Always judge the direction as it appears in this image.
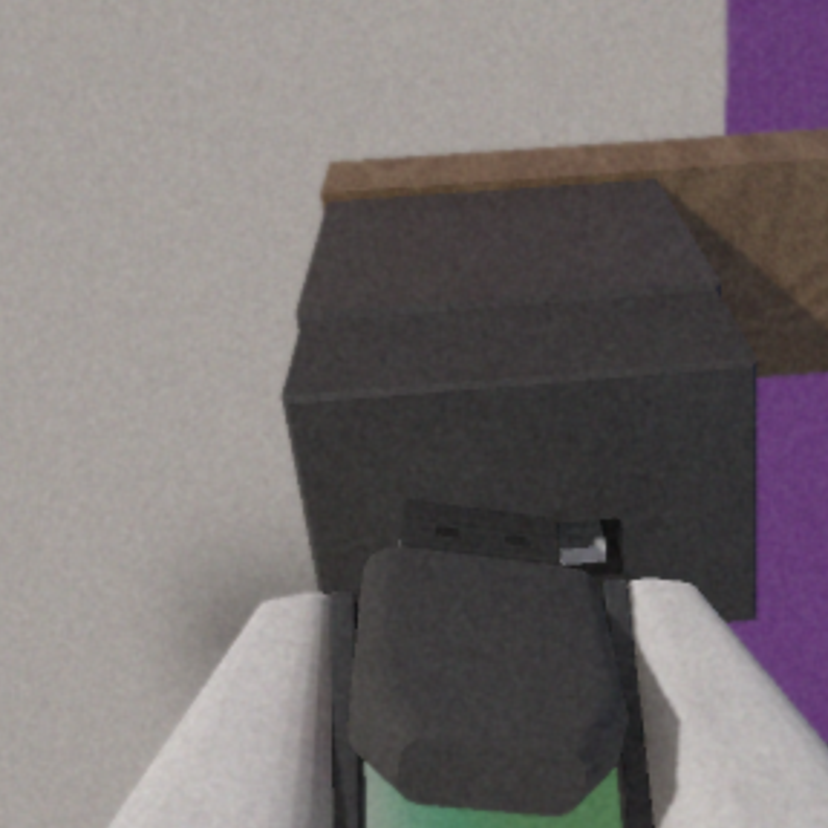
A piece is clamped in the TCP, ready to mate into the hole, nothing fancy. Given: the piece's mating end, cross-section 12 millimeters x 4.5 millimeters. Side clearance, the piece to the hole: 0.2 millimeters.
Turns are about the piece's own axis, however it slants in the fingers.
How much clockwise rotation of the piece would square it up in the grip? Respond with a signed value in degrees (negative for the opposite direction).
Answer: -10
